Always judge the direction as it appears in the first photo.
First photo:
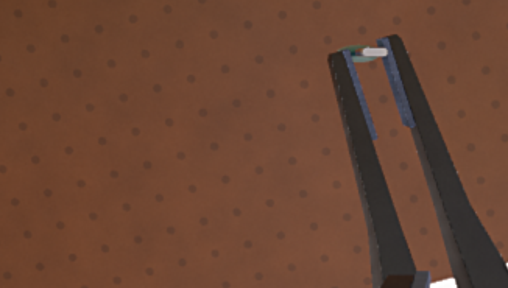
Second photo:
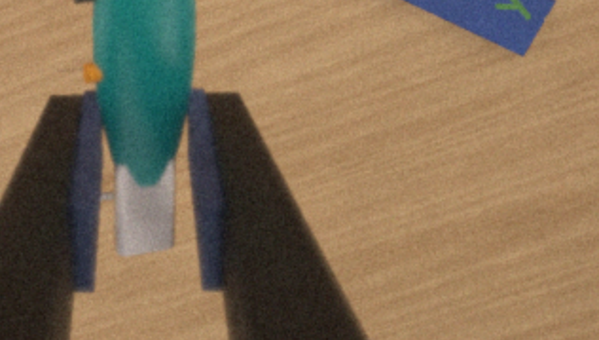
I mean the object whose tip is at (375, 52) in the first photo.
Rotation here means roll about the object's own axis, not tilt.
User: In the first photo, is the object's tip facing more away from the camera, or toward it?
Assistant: toward
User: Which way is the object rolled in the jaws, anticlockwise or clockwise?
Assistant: clockwise
